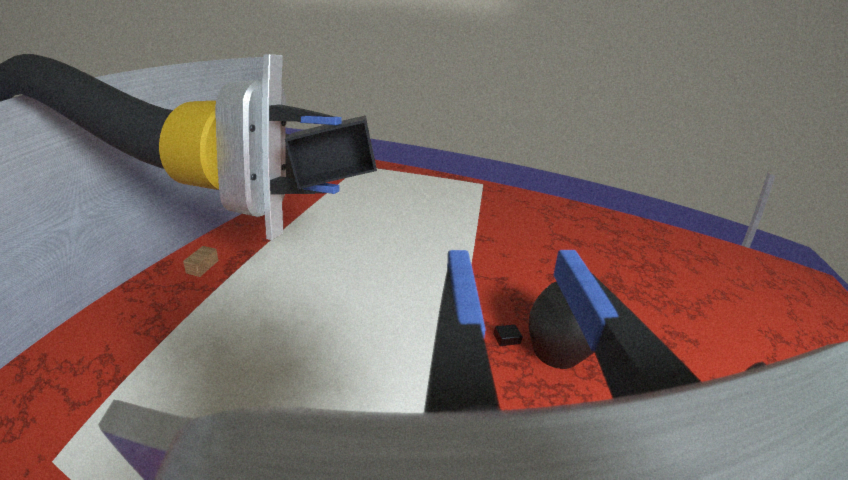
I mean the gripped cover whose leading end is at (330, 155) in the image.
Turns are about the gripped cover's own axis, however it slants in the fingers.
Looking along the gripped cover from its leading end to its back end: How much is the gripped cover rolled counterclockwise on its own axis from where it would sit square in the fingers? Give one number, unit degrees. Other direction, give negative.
15
